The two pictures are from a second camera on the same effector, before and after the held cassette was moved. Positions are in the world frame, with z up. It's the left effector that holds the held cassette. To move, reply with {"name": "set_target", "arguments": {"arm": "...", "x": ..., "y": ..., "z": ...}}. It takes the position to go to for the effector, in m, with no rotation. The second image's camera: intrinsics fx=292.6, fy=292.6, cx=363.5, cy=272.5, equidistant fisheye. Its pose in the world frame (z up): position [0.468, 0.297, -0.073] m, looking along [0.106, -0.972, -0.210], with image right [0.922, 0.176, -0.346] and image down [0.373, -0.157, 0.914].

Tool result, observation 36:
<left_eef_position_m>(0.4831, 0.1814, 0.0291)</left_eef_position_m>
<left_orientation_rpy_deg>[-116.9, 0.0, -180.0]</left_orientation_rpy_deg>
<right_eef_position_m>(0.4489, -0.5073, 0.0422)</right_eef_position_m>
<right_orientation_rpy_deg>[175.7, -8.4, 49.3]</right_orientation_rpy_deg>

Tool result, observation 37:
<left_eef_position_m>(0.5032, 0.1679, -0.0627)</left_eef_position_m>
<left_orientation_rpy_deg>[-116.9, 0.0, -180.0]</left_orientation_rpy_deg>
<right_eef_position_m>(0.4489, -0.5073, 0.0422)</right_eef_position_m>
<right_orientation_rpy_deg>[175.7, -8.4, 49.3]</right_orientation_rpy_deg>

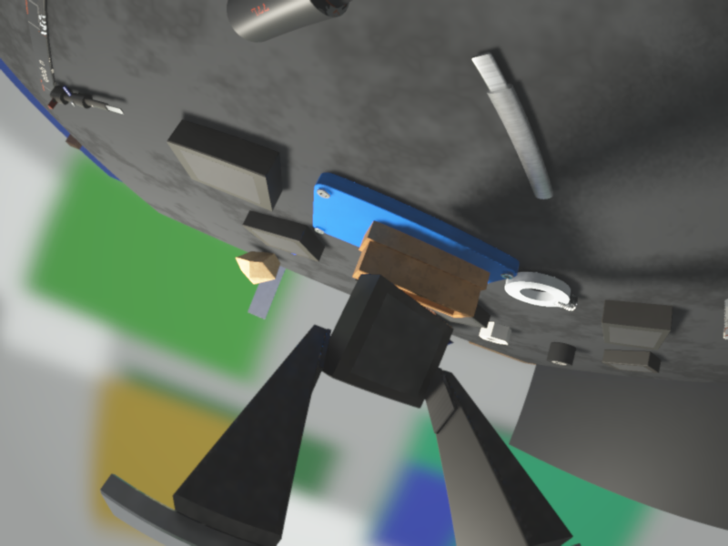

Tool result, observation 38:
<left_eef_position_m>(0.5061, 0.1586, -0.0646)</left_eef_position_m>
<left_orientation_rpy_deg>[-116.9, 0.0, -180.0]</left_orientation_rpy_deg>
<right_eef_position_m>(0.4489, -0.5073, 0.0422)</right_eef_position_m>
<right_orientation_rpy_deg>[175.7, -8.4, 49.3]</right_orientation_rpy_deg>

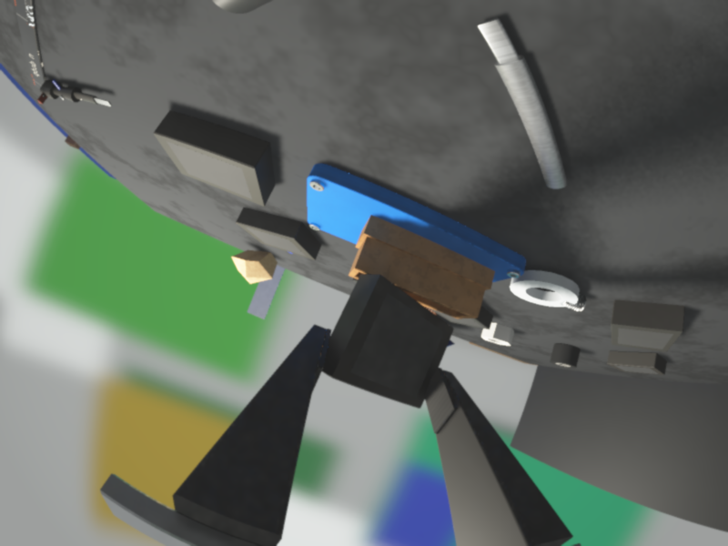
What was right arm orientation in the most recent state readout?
[175.7, -8.4, 49.3]
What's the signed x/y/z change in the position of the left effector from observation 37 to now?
(0.0029, -0.0093, -0.0019)
